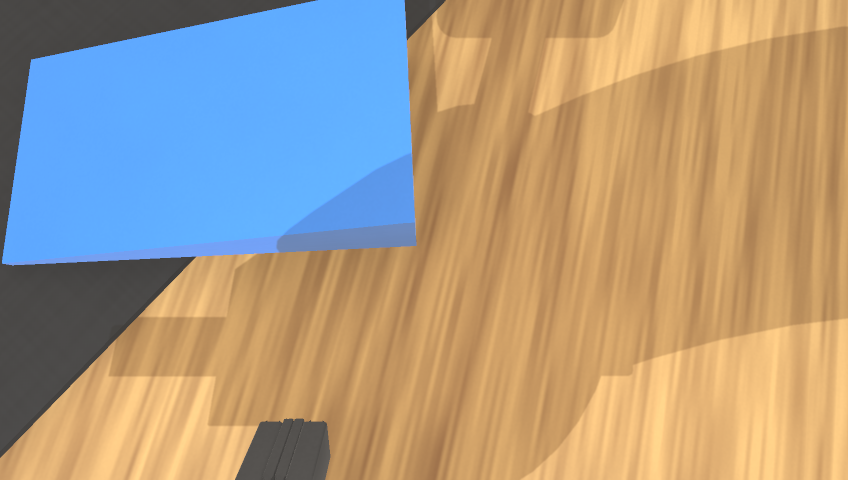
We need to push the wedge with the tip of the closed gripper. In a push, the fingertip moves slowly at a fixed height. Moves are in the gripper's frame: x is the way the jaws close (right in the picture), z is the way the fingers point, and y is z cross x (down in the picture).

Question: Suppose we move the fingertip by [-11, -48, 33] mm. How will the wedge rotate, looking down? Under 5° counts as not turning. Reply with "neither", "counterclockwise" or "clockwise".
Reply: neither
